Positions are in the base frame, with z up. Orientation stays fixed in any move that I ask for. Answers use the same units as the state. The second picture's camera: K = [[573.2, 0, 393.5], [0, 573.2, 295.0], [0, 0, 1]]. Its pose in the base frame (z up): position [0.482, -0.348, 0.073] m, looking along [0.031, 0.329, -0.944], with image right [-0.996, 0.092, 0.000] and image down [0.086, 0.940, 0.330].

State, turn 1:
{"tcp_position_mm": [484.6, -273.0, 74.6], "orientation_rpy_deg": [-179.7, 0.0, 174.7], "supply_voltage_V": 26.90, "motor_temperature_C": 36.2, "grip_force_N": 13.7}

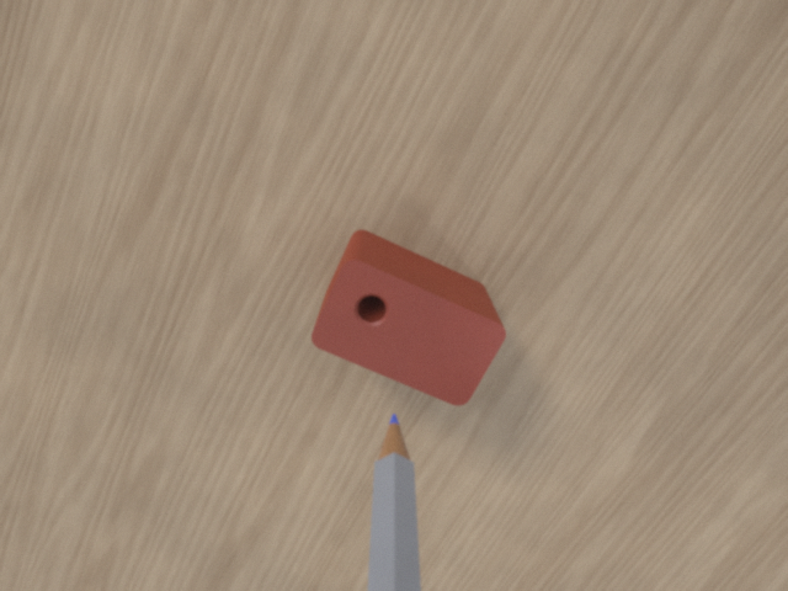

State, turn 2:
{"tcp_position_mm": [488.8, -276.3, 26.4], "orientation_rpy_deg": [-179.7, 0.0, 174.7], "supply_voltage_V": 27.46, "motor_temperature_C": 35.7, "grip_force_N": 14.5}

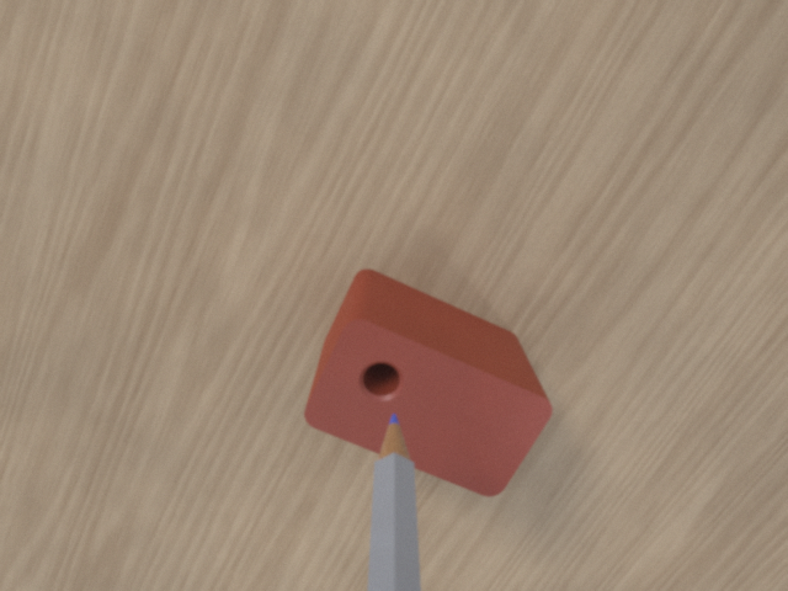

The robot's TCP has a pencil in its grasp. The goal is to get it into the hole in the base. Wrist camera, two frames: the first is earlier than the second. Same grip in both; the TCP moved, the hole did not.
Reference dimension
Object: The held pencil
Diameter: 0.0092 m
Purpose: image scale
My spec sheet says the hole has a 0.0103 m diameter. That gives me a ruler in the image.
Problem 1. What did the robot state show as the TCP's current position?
[488.8, -276.3, 26.4]

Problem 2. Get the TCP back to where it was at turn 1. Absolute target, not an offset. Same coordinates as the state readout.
[484.6, -273.0, 74.6]

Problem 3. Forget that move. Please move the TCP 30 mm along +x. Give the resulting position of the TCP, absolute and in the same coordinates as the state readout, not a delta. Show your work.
Now at [488.8, -276.3, 26.4]
Move by [30.0, 0.0, 0.0]
x: 488.8 + 30.0 = 518.8
y: -276.3 + 0.0 = -276.3
z: 26.4 + 0.0 = 26.4
Final answer: [518.8, -276.3, 26.4]

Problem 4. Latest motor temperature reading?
35.7 C
